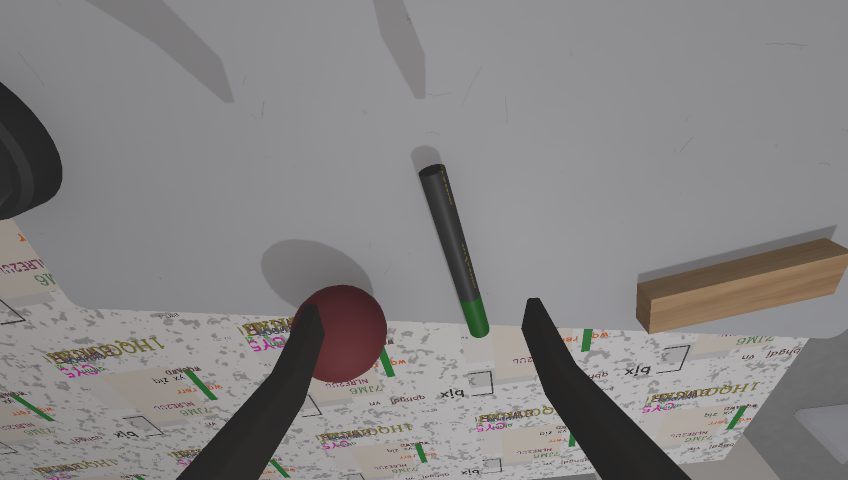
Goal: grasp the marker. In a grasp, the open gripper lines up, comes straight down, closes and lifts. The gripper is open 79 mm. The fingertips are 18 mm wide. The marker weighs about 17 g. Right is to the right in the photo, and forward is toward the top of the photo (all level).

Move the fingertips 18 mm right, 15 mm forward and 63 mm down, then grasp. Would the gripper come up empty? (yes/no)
yes

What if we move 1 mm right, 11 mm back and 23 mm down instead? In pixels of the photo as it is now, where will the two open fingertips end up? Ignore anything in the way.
[338, 300] and [507, 295]

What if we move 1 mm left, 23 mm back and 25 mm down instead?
[340, 315] and [500, 310]

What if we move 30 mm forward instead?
[306, 258] and [538, 251]

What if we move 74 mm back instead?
[346, 421] and [499, 416]
